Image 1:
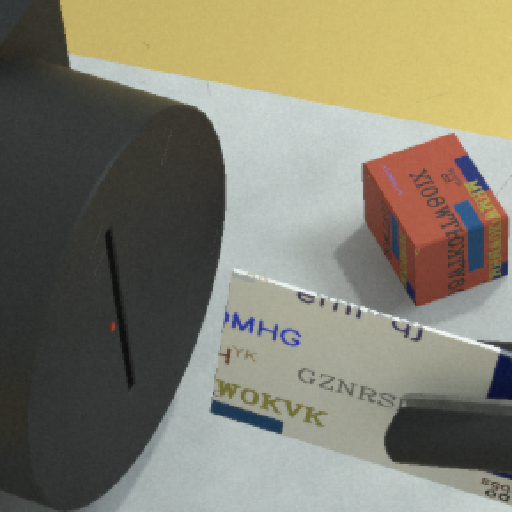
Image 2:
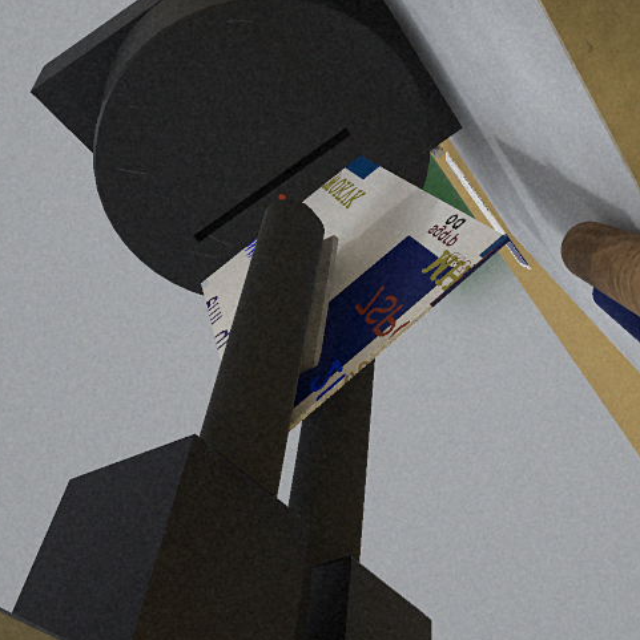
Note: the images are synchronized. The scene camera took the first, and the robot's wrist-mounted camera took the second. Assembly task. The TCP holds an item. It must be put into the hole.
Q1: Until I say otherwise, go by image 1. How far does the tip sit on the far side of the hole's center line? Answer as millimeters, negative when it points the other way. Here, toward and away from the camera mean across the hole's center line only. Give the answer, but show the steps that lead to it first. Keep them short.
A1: Image 1: tip at (220, 342), hole at (120, 312)
Image 2: tip at (283, 218), hole at (272, 186)
Let g be the gap along the axis, d the offset away from image 1's camera, and s the offset downward in image 1
s ≈ -0.8 mm
In image 1 it looks 23.4 mm out along the axis: 0.93 g + 0.37 d = 23.4
In image 2 it looks 9.3 mm out along the axis: 0.44 g - 0.75 d + 0.5 s = 9.3
Solving: g = 24.6 mm, d = 1.5 mm
Answer: 1.5

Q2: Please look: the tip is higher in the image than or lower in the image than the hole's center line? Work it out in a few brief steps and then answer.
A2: Tip at (220, 342), hole at (120, 312)
Gap along the axis ≈ 24.6 mm
Pushed straight in, it lands at (124, 310)
Its miss has a component of 3.4 px up in the image
Scale that way ≈ 4.4 px/mm
Offset = 3.4 / 4.4 = 0.8 mm
Answer: higher

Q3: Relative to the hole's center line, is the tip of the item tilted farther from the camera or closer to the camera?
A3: closer
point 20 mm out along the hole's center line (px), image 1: (199, 339)
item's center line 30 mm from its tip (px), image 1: (348, 381)
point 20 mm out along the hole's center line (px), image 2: (282, 216)
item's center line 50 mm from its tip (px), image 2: (328, 277)
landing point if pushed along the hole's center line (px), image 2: (271, 181)

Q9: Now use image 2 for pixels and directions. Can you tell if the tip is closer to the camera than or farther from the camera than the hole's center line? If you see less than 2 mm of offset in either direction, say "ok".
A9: ok

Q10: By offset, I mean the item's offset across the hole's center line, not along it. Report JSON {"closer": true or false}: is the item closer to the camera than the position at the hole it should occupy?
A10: {"closer": true}
